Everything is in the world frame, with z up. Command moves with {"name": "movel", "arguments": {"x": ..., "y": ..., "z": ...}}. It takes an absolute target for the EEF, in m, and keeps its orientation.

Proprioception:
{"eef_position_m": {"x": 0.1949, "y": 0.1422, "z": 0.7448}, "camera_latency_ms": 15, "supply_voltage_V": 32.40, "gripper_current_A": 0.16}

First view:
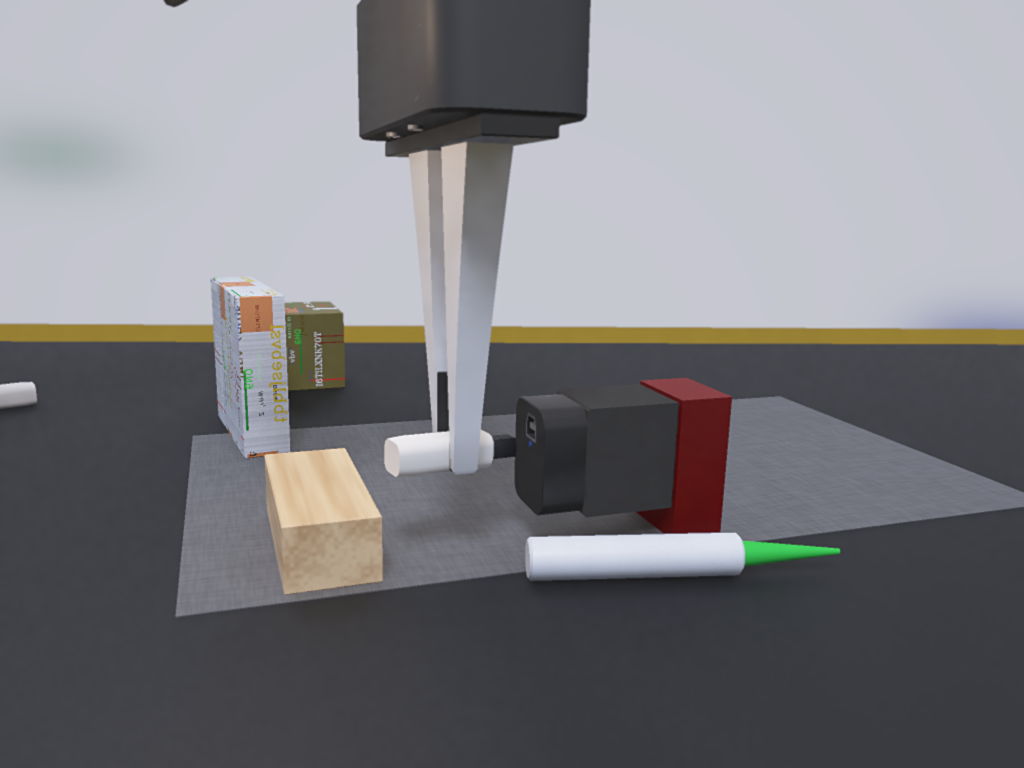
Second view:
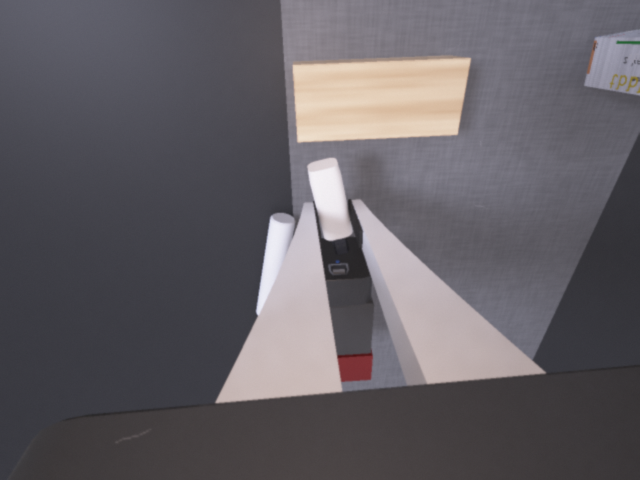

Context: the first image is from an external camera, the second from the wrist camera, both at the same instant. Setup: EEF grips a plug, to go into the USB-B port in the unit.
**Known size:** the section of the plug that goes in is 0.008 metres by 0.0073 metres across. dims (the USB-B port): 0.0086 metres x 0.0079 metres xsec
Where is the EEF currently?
{"x": 0.1949, "y": 0.1422, "z": 0.7448}

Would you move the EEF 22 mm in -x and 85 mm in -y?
{"name": "movel", "arguments": {"x": 0.1729, "y": 0.0572, "z": 0.7448}}
